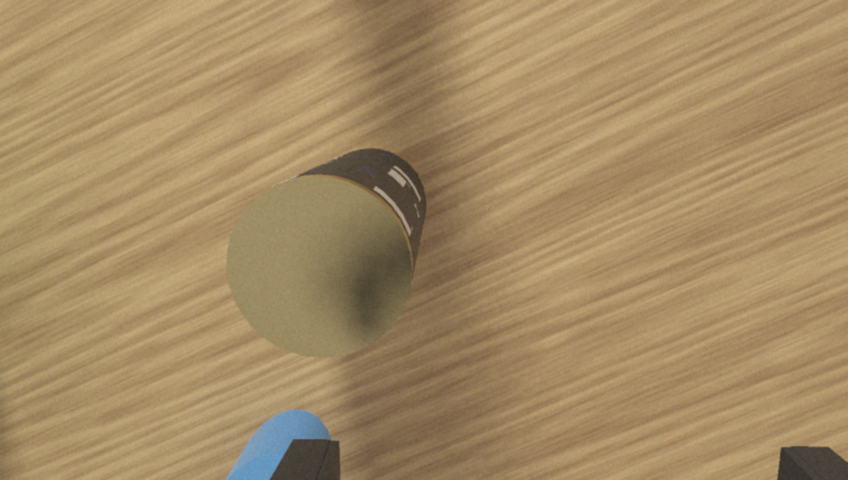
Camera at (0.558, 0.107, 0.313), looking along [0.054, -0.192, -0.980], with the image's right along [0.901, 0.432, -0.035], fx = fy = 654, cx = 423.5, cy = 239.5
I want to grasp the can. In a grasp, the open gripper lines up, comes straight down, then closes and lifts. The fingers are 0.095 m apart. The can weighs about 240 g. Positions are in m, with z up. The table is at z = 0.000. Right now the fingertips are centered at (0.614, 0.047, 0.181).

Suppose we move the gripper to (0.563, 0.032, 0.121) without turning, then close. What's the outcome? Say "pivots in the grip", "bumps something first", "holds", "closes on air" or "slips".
slips

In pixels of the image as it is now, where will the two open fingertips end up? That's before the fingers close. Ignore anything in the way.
(203, 336) and (508, 338)

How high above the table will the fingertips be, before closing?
0.121 m
